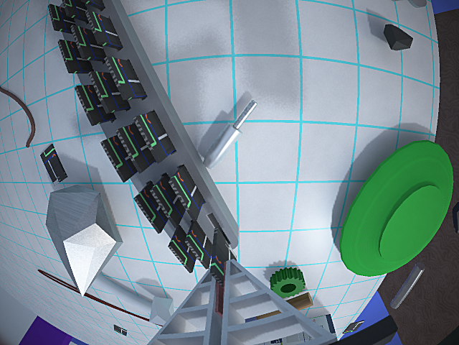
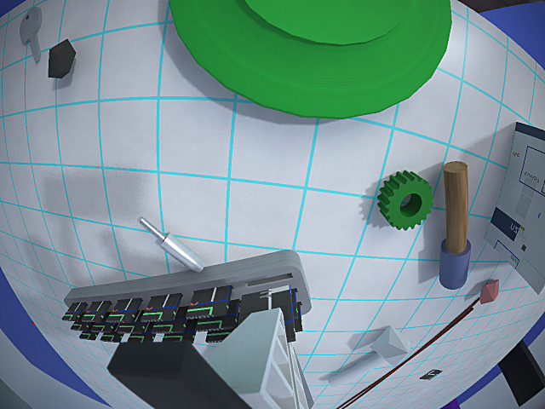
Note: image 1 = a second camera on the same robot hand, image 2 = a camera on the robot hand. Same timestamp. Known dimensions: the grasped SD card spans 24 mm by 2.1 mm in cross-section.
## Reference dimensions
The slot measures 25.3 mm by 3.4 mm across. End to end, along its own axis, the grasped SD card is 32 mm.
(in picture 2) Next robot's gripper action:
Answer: Swing the grasped SD card's back end 4° farther from the camera, pivoting on its leading end. Move the grasped SD card 1.0 mm right and 5.7 mm farther from the camera. Then push it straight in.

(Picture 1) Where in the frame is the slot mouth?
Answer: (219, 230)

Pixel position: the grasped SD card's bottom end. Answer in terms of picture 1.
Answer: (226, 242)

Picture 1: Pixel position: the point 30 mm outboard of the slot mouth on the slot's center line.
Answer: (212, 264)

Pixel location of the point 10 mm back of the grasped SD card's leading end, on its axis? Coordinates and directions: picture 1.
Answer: (225, 254)

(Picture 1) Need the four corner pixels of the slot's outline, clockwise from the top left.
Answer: (206, 215), (211, 213), (230, 243), (225, 244)

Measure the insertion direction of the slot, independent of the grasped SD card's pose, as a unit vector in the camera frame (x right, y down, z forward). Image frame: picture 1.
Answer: [0.07, -0.38, 0.92]

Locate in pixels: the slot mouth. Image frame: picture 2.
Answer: (268, 280)

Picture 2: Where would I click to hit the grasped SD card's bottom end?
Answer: (266, 291)

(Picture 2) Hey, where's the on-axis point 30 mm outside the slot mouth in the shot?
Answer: (267, 325)

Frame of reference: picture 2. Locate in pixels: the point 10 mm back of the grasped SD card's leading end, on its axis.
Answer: (265, 306)

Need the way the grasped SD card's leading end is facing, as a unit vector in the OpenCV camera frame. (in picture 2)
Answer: [0.00, -0.39, 0.92]

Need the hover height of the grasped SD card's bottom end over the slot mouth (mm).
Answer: 13.7

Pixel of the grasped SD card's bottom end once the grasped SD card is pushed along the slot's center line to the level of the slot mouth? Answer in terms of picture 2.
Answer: (266, 273)

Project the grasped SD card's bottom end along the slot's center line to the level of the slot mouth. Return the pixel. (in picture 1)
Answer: (227, 228)
